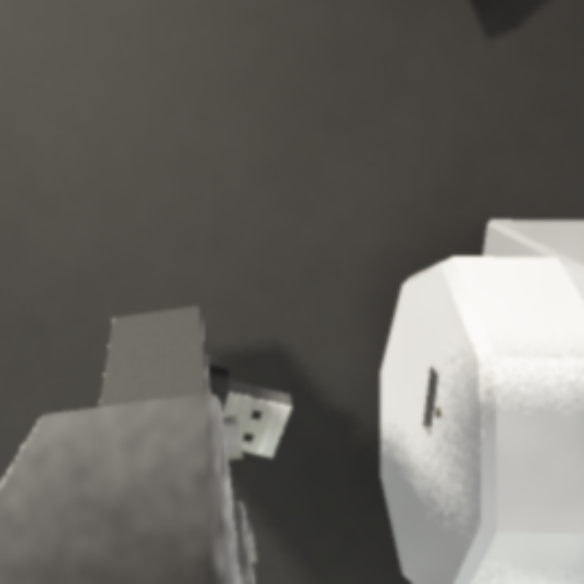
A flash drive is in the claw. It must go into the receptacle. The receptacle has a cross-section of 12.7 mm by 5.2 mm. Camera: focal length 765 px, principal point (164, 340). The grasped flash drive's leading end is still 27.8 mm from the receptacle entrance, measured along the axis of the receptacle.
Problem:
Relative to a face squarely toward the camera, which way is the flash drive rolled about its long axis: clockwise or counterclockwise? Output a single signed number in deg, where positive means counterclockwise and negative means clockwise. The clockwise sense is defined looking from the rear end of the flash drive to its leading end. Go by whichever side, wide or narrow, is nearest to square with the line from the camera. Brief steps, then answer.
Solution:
Across its leading end, its midline runs from (272, 451) to (291, 400)
Square to the camera, that would run from (274, 458) to (288, 395)
So it's rolled about 33° clockwise
=> -33
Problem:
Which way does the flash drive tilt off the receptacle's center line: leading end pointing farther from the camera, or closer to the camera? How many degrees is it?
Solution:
5 deg farther
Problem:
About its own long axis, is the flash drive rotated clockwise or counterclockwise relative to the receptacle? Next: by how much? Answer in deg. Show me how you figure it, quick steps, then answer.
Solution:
Across its leading end, its midline runs from (272, 451) to (291, 400)
Matched to the receptacle, that would run from (272, 454) to (291, 398)
So it's rolled about 10° clockwise
=> 10 deg clockwise
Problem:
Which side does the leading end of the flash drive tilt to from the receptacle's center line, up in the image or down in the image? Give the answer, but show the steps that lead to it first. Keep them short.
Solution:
Leading end at (281, 426)
10 mm back along its center line: (229, 414)
If it were straight, that would be at (228, 425)
The difference has a component of 11.7 px up in the image
At about 5.37 px/mm, that's 11.7 / 5.37 = 2.2 mm
Its rear end leans asin(2.2 / 10) = 13° that way, so its leading end points down in the image
=> Down
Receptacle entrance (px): (430, 401)
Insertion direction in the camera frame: [1.00, 0.02, -0.03]
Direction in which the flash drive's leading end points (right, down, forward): [0.97, 0.24, 0.04]
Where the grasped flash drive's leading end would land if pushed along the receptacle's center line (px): (431, 429)
